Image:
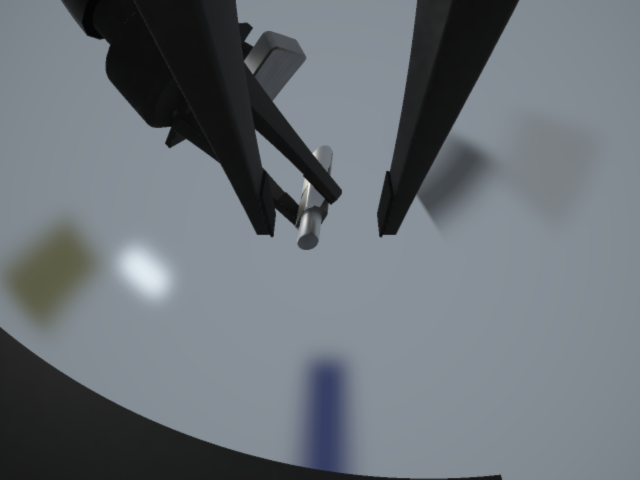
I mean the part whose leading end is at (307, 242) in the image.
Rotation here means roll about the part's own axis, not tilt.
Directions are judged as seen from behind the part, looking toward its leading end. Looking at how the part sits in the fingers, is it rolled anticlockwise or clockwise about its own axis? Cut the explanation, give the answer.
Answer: Clockwise

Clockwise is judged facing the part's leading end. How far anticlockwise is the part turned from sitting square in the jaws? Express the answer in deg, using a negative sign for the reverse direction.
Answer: +18

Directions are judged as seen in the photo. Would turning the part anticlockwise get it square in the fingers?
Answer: No
